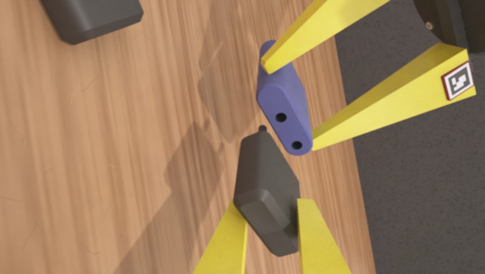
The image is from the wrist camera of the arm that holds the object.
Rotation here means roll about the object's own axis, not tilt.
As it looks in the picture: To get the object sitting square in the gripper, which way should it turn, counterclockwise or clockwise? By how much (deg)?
Clockwise, 26°
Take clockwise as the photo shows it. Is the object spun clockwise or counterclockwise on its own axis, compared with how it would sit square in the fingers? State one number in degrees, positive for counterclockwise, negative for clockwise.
26
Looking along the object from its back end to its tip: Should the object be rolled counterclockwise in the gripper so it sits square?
No
